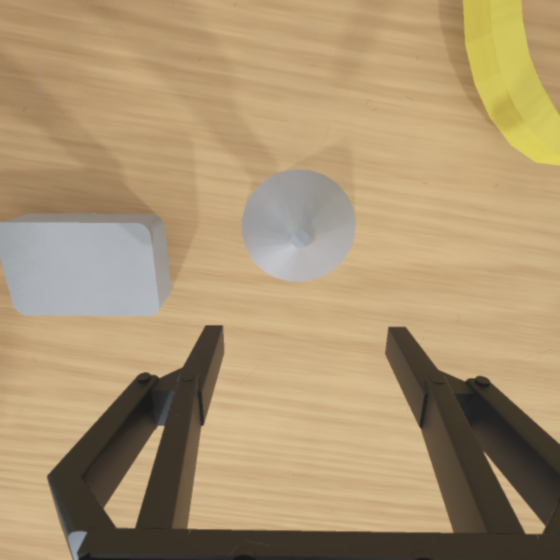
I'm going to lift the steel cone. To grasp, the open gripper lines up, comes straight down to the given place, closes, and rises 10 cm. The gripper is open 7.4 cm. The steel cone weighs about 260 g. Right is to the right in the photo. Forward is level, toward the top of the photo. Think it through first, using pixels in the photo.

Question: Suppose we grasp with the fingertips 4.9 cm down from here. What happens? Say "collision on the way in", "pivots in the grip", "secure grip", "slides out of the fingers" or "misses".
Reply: Open fingertips: [236, 296] and [364, 297]
Their height above the table: 1.6 cm
Way in: clear.
Between the pads: nothing. They close 1.2 cm short of it.
Answer: misses
